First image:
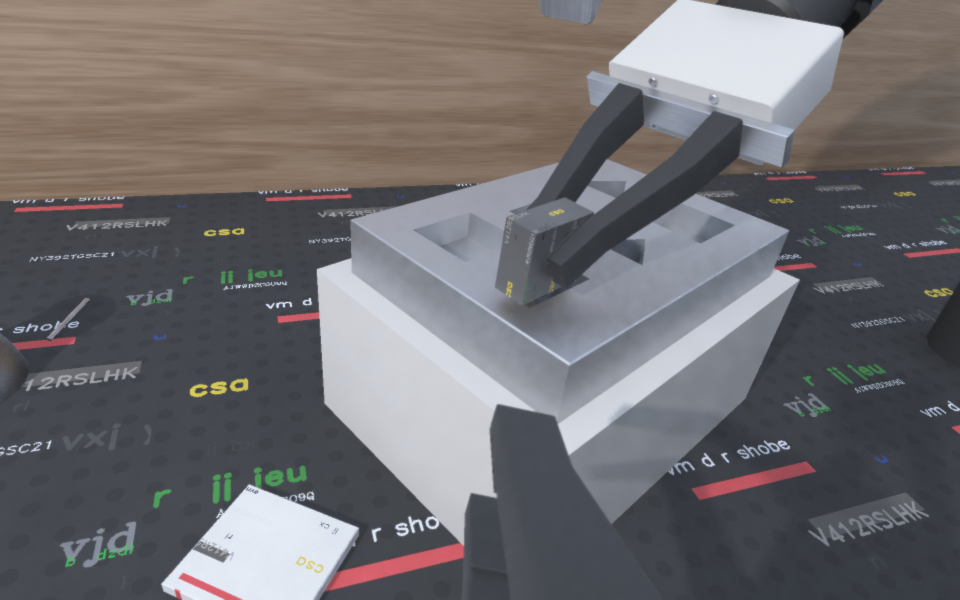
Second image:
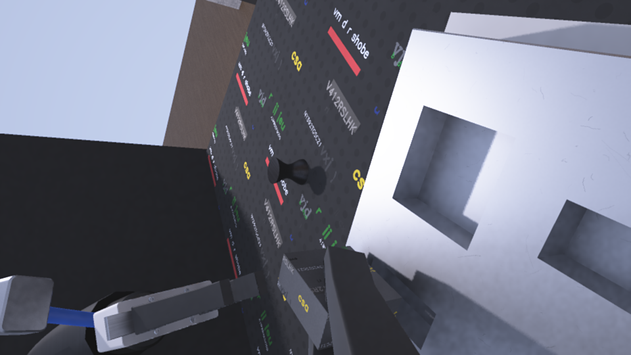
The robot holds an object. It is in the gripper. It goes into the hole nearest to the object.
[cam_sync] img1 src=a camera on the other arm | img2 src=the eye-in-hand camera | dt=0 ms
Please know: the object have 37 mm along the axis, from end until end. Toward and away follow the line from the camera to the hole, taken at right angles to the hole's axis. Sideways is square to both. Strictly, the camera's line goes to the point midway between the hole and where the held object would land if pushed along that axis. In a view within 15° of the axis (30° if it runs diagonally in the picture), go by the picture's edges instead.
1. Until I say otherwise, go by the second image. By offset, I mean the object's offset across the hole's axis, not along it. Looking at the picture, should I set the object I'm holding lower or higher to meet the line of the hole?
lower
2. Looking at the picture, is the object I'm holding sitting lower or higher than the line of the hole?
higher
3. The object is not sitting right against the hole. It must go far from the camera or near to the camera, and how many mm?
Near to the camera, by 10.4 mm.
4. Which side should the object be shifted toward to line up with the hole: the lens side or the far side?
the lens side
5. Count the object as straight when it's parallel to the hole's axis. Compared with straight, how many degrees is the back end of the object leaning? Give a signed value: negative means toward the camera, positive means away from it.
+2°
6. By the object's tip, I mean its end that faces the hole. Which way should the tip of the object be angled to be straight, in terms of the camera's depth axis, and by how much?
Away from the camera, 2°
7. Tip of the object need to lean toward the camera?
No
